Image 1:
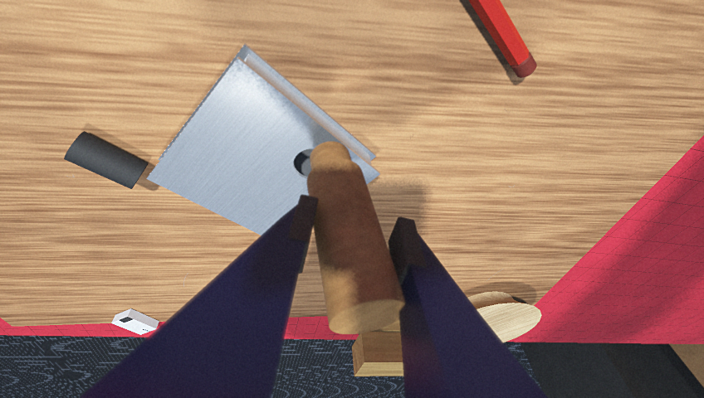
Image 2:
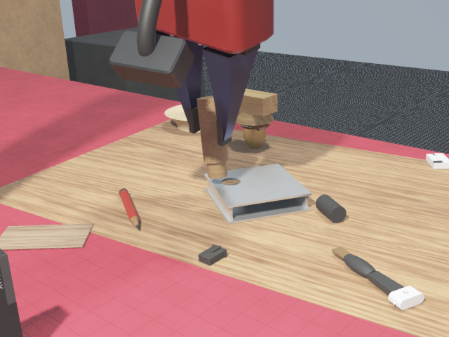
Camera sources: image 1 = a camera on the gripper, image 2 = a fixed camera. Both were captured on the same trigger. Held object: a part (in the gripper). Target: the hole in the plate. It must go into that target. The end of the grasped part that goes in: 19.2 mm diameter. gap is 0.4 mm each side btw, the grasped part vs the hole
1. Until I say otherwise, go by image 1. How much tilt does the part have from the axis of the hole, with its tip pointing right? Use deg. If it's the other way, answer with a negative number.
-7
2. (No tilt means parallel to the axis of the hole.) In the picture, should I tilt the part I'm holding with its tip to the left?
No
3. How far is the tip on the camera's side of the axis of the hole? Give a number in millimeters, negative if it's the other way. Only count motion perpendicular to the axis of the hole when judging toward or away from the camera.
10.8
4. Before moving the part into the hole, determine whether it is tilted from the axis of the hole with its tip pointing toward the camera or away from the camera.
Toward
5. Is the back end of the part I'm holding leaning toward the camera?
No.
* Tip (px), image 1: (329, 156)
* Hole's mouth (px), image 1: (312, 164)
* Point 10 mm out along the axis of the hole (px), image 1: (312, 177)
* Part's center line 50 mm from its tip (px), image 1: (350, 242)
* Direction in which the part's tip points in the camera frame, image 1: [-0.20, -0.73, 0.65]
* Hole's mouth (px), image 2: (230, 181)
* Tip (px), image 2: (218, 176)
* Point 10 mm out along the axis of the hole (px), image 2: (230, 172)
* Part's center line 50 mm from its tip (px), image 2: (212, 127)
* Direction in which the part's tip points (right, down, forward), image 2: [0.10, 0.97, 0.23]
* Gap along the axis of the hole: 8.0 mm
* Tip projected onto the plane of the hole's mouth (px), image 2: (218, 183)
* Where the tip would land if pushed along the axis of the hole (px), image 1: (328, 147)
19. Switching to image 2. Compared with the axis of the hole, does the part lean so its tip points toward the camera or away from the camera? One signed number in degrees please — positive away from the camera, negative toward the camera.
-8
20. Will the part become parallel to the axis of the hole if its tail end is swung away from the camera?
No
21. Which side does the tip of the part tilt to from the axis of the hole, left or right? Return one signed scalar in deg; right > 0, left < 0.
4
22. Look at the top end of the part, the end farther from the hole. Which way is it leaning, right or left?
Left
